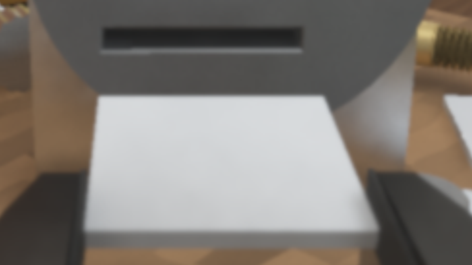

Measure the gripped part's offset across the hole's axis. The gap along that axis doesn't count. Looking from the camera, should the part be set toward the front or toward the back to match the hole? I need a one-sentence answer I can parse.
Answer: It should be set toward the front.
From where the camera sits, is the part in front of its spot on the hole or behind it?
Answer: behind
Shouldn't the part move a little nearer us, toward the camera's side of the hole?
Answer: Yes
